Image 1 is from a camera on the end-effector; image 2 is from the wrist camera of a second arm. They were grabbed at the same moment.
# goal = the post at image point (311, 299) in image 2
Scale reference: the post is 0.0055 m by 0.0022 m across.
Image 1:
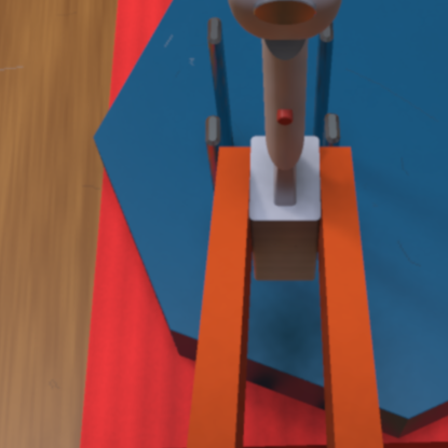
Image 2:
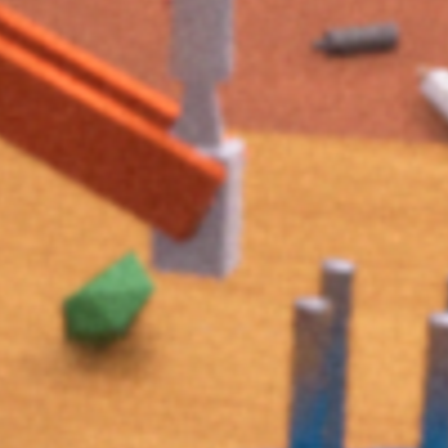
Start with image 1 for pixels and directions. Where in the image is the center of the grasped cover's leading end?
[284, 242]
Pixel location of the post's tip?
[332, 126]
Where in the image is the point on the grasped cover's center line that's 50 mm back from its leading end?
[284, 3]
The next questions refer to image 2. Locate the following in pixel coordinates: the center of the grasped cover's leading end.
[195, 267]
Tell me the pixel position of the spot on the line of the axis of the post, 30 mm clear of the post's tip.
[321, 92]
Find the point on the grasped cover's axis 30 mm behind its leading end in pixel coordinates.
[200, 69]
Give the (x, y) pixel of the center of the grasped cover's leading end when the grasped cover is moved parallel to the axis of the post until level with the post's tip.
[195, 268]
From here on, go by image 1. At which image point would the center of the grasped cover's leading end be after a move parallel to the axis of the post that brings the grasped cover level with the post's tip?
[284, 243]
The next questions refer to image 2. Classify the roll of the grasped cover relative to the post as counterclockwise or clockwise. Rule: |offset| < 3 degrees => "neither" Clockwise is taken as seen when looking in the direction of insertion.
neither
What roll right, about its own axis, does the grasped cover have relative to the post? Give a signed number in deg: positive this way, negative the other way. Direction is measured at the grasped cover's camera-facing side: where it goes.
-1
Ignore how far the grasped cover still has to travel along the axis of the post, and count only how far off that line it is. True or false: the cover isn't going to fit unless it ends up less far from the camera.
True
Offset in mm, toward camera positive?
-12 mm
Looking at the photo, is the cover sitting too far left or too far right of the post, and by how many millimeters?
Too far left, 17 mm
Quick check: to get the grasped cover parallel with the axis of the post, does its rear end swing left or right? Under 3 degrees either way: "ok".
ok
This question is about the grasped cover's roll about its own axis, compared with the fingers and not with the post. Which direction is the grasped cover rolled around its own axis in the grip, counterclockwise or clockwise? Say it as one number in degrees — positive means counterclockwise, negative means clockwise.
0
